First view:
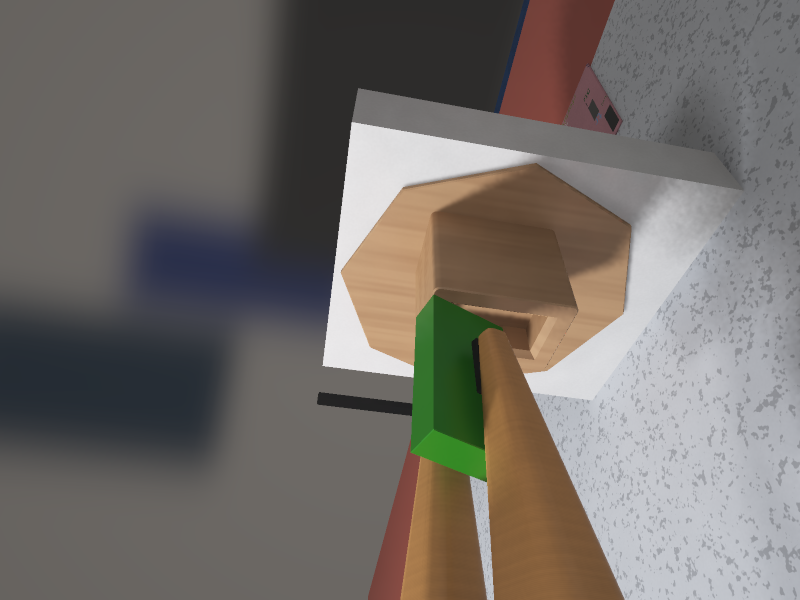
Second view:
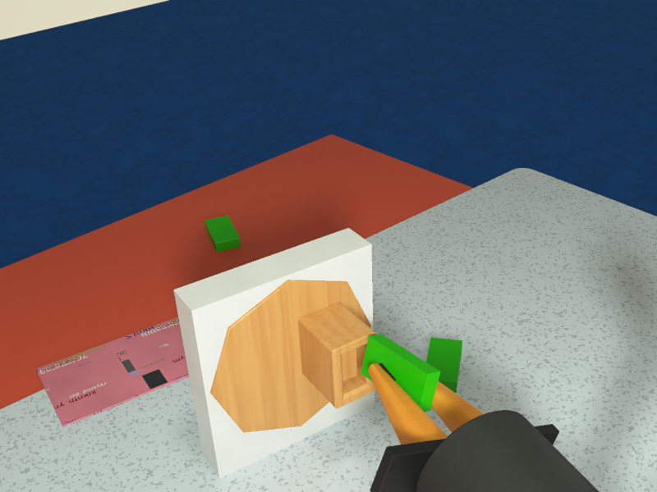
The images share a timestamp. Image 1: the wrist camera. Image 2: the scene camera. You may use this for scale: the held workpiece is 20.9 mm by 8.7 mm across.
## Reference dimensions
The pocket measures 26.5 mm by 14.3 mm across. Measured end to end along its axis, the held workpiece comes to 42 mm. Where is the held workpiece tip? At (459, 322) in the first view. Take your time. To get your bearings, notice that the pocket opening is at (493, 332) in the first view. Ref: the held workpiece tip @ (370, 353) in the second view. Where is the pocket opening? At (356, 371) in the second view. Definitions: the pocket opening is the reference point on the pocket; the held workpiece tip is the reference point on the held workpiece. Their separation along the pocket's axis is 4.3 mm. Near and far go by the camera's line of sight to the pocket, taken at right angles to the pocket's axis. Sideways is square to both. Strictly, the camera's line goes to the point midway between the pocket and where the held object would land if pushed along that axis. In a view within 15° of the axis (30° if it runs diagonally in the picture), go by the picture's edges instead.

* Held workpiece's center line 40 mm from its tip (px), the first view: (466, 449)
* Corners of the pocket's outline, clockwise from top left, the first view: (452, 307), (549, 321), (530, 355), (440, 343)
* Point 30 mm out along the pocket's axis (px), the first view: (506, 426)
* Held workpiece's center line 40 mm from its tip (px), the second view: (425, 390)
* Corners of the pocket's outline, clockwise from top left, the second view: (343, 356), (367, 346), (368, 385), (345, 396)
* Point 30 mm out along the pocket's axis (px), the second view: (390, 403)
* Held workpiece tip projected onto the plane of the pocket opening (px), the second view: (365, 349)
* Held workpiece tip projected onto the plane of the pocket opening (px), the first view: (458, 310)

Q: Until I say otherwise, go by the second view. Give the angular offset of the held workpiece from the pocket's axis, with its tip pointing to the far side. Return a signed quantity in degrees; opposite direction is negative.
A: -1

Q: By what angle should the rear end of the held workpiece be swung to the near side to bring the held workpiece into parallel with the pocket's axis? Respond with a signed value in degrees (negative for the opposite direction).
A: 1

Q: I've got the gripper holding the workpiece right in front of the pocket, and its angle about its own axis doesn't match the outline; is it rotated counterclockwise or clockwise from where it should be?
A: It's rotated 19° clockwise from where it should be.

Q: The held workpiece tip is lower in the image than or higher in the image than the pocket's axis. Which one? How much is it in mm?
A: Higher, 11.8 mm

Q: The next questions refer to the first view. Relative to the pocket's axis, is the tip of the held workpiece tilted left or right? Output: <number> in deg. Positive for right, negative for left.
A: 1
